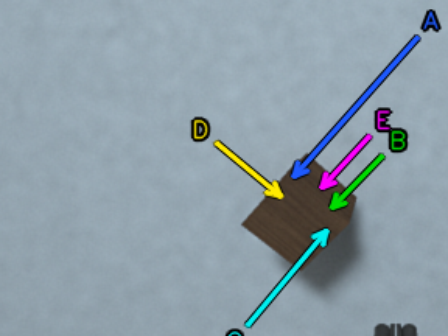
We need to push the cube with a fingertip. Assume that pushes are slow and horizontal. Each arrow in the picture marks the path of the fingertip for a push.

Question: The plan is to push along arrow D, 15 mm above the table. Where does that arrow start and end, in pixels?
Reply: From (216, 143) to (280, 195)

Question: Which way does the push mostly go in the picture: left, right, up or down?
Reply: right

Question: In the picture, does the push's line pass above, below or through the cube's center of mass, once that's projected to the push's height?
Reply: Through it

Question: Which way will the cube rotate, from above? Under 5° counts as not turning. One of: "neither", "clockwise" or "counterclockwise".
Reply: neither
